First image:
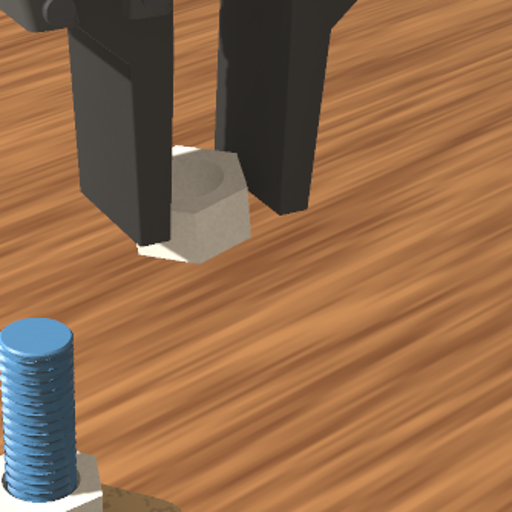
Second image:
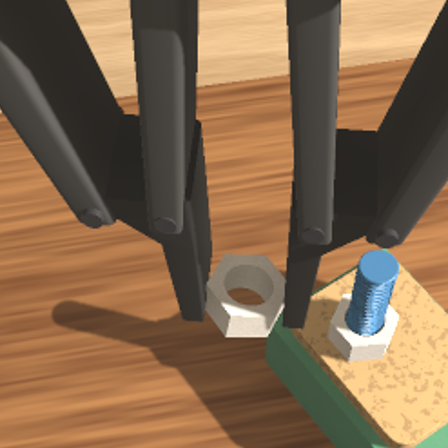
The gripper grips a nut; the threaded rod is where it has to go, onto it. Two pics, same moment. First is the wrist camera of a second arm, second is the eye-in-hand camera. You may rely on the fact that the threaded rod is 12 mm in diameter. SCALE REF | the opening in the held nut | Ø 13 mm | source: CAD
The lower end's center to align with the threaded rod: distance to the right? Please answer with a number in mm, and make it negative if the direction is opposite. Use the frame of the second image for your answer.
35.7

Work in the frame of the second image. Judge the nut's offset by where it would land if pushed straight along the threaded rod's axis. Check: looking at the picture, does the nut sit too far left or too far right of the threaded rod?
Too far left

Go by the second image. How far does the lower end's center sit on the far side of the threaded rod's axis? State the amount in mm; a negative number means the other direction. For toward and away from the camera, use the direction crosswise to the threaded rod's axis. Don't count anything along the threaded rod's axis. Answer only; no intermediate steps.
-20.3

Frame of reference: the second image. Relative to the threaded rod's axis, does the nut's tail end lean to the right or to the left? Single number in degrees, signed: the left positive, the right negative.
-9

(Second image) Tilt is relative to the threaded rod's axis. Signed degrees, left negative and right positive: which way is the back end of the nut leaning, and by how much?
+9°

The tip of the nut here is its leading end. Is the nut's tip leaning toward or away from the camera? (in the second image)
It's leaning toward the camera.
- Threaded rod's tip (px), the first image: (35, 335)
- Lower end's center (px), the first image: (190, 229)
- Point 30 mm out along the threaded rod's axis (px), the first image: (29, 156)
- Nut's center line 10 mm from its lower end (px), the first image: (185, 179)
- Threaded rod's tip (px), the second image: (378, 265)
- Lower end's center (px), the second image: (243, 307)
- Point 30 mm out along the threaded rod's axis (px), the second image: (398, 192)
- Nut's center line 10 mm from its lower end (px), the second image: (248, 285)
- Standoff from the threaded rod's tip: 1.9 mm
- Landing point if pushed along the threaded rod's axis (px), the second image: (243, 311)
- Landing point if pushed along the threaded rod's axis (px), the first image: (190, 239)

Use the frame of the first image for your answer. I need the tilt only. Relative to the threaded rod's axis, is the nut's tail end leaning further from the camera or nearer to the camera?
Nearer

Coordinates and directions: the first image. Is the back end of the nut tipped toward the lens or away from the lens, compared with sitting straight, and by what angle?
Toward the lens, 6°
